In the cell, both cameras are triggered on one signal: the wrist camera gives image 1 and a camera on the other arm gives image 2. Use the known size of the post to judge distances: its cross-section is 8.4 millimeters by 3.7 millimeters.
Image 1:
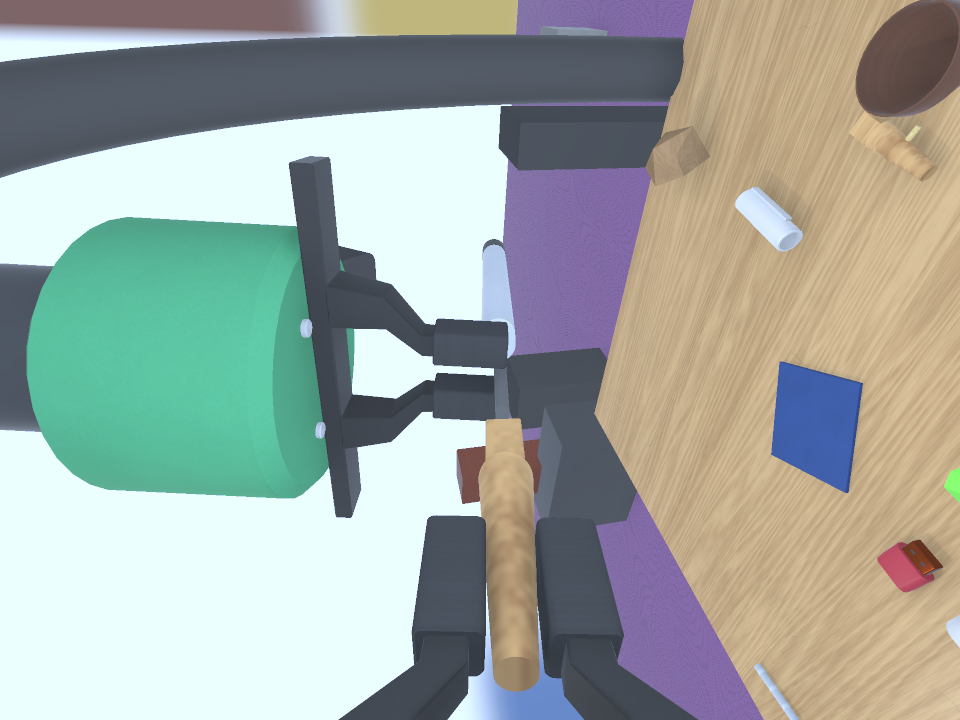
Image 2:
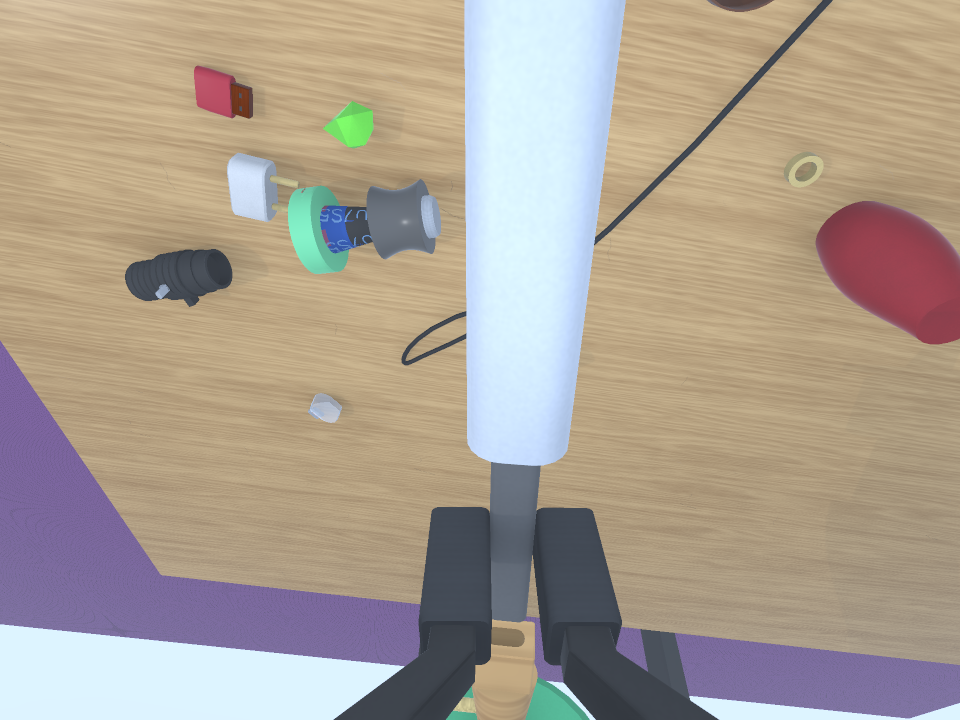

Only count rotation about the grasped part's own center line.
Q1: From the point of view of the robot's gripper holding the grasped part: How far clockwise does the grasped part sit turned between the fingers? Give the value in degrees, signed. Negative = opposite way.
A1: -4
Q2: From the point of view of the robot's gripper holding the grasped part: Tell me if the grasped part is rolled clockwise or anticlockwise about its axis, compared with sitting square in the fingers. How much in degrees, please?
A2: 4 degrees anticlockwise
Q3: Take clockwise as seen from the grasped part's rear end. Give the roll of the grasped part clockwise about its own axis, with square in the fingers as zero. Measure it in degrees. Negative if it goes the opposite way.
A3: -4
